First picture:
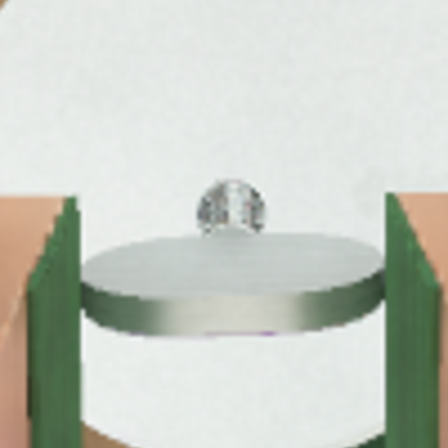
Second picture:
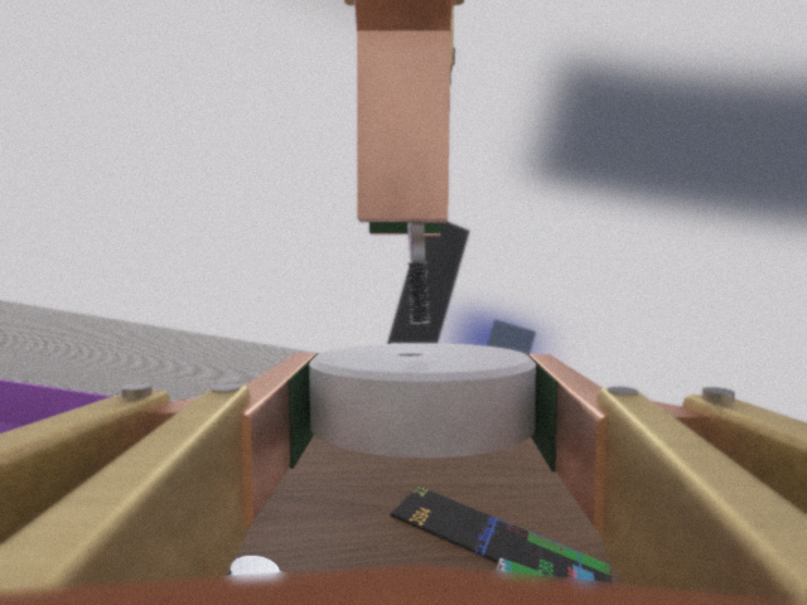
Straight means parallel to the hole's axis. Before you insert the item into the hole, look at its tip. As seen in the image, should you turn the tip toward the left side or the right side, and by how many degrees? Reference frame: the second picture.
The left side, 3 degrees
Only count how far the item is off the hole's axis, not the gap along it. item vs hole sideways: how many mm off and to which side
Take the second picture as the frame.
2.4 mm, right
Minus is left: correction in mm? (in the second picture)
-2.4 mm
